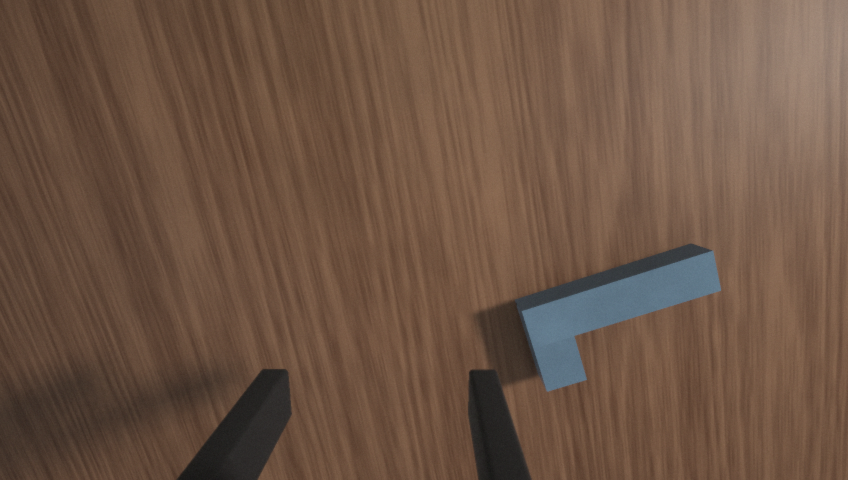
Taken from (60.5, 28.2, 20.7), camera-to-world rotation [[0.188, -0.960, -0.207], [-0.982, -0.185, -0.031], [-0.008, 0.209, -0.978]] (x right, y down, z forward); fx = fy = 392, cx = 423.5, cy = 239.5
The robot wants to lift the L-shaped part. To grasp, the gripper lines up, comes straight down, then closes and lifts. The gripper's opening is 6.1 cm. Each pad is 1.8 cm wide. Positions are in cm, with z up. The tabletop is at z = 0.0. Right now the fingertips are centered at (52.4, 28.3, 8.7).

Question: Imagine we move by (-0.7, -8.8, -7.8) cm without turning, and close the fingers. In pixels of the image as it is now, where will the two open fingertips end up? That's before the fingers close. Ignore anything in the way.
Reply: (497, 349) and (609, 349)

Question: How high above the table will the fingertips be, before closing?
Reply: 0.9 cm

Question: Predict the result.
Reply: It's held firmly, and lifts cleanly.

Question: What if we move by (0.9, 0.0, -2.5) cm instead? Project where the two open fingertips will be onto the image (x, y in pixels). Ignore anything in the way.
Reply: (314, 337) and (466, 337)

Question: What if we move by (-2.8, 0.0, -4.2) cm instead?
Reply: (314, 392) and (445, 393)
